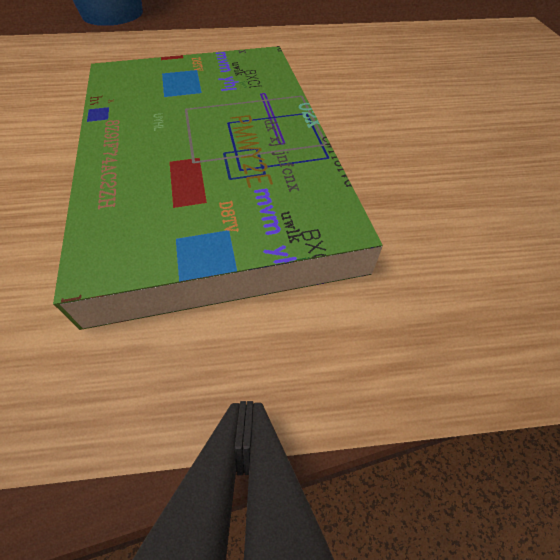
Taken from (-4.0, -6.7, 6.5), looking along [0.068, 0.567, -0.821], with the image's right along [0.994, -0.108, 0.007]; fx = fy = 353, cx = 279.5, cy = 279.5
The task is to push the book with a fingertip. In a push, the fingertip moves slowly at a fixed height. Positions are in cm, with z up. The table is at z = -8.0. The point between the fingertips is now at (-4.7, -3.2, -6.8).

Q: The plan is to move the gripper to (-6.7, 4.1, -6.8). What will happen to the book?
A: It slides along with almost no turn.

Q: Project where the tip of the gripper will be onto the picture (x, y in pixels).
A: (196, 259)
